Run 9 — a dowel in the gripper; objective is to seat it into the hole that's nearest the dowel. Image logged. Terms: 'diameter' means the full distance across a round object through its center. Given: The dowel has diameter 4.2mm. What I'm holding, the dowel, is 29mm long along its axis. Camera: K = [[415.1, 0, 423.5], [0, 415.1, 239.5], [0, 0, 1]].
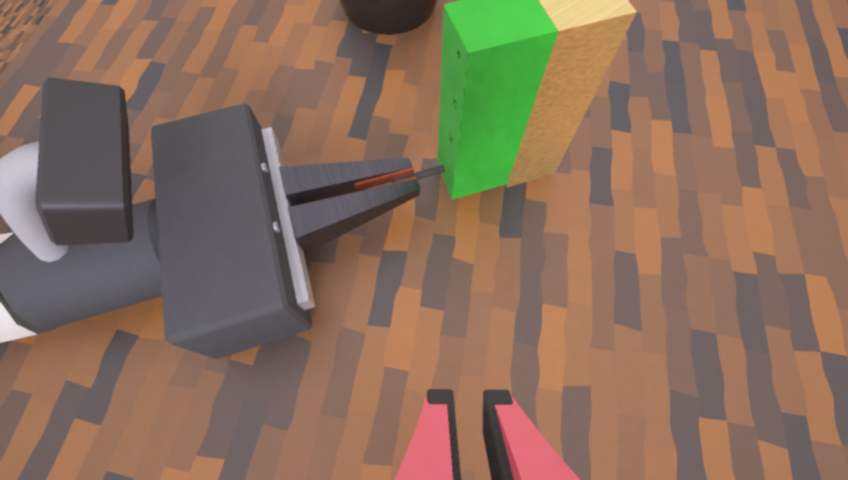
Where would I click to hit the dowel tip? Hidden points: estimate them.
[443, 168]
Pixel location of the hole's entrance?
[448, 168]
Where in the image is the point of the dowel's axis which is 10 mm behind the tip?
[426, 173]
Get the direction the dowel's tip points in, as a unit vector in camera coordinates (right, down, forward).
[0.93, -0.31, 0.20]
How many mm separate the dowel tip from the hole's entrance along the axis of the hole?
2.6 mm
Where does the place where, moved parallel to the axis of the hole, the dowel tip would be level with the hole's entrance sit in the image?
[447, 166]
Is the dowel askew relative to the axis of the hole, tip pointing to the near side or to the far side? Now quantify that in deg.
Can't tell exactly from this view: somewhere between 11 degrees to the near side and 21 degrees to the far side. A closer look or another angle would help.
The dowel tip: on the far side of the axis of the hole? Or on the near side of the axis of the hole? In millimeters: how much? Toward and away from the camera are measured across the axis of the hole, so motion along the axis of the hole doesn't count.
Can't tell exactly from this view: somewhere between 3.0 mm to the near side and 8.0 mm to the far side. A closer look or another angle would help.
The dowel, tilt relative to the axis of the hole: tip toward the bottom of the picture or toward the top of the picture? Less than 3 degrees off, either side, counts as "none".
none
